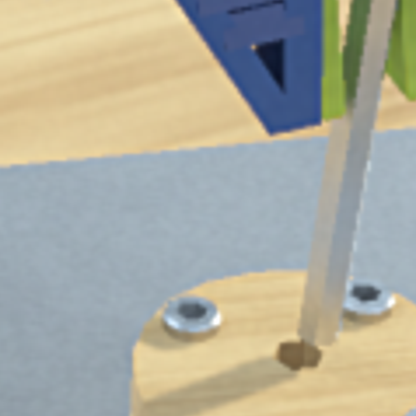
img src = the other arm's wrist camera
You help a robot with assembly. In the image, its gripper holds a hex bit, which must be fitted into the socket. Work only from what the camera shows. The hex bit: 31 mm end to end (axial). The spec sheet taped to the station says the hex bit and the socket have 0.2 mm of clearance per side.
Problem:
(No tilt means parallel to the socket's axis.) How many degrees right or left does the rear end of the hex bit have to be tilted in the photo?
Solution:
2.8° left.
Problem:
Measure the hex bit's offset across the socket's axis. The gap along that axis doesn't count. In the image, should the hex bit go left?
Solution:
Yes
